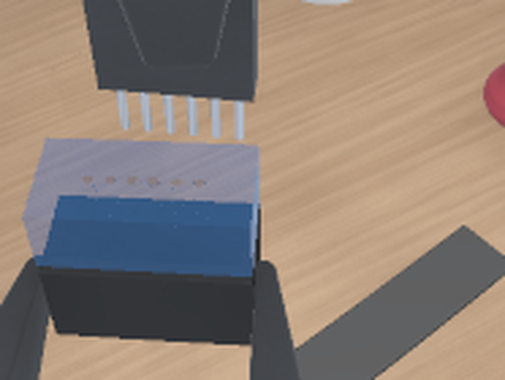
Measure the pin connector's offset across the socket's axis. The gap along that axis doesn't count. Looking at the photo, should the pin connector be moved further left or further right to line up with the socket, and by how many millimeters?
Further left, 5.0 mm
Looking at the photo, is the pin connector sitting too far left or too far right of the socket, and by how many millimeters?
Too far right, 5.0 mm
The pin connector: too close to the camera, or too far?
Too far
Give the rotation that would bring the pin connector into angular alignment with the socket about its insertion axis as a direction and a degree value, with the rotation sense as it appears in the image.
anticlockwise 3.1 deg
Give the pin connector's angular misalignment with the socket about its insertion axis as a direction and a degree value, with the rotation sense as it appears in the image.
clockwise 3.1 deg
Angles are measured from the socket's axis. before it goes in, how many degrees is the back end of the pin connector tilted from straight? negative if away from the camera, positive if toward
+6.7°
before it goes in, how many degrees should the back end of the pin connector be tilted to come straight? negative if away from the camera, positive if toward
-6.7°
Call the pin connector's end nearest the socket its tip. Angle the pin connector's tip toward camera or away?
toward
